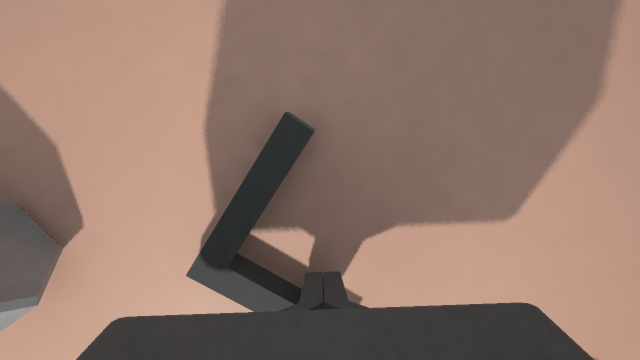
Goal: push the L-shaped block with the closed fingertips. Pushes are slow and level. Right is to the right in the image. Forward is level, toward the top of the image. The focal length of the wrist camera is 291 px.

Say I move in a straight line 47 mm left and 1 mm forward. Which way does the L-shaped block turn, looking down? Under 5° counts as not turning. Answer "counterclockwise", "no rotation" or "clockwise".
clockwise

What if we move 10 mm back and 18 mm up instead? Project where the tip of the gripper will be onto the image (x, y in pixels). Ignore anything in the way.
[323, 323]

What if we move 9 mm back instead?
[323, 295]

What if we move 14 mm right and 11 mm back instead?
[349, 299]

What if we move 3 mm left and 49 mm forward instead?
[317, 189]
